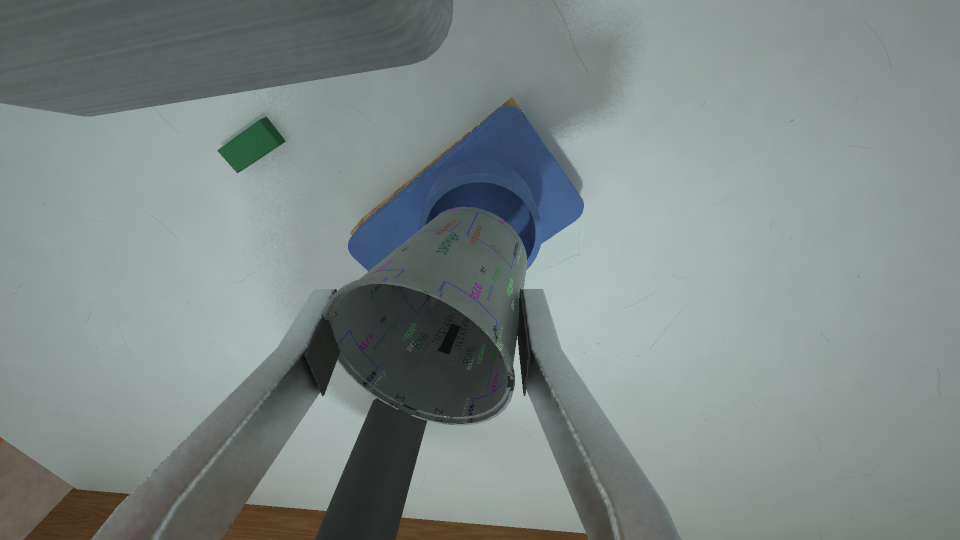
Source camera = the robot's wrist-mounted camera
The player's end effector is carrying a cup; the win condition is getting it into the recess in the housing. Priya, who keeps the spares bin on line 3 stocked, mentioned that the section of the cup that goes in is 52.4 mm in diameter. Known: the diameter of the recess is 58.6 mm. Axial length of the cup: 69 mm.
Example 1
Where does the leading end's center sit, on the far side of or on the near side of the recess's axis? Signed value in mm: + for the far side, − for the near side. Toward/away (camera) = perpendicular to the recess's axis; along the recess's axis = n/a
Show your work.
Leading end at (474, 255), recess at (480, 236)
Gap along the axis ≈ 18.7 mm
Pushed straight in, it lands at (474, 239)
Its miss has a component of 2.7 px to the far side
Scale that way ≈ 1.73 px/mm
Offset = 2.7 / 1.73 = 1.6 mm
So: +1.6
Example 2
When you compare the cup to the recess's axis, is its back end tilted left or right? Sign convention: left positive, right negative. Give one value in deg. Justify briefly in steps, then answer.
Leading end at (474, 255)
50 mm back along its center line: (434, 326)
If it were straight, that would be at (472, 315)
The difference has a component of 38.8 px left
At about 2.62 px/mm, that's 38.8 / 2.62 = 14.8 mm
Its back end leans asin(14.8 / 50) = 17° that way, so its leading end points right
So: +17
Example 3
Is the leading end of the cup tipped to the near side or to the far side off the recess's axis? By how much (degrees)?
9° to the near side
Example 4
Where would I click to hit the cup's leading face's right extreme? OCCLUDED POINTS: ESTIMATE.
(526, 265)
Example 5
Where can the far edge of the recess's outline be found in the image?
(479, 284)
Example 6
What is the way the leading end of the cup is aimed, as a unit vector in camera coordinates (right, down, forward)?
[0.30, -0.58, 0.76]
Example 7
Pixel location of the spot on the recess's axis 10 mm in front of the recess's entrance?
(480, 244)
